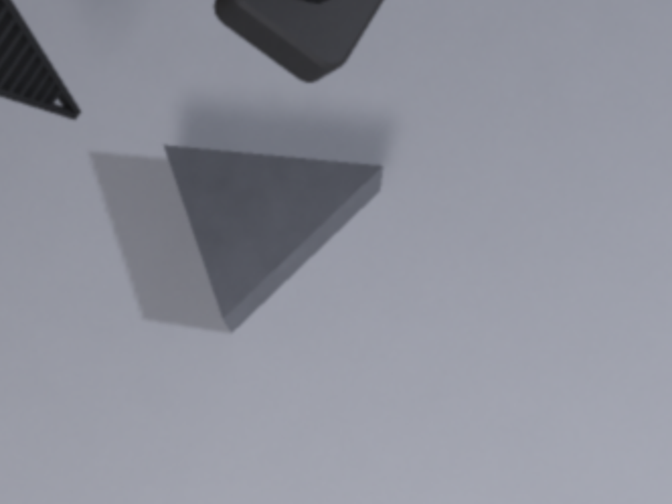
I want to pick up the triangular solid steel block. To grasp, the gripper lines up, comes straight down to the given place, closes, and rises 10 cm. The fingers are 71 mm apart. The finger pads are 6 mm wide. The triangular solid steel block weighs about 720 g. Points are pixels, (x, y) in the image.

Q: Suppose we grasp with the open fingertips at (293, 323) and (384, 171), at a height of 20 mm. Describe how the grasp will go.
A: It slips out of the fingers as they lift.
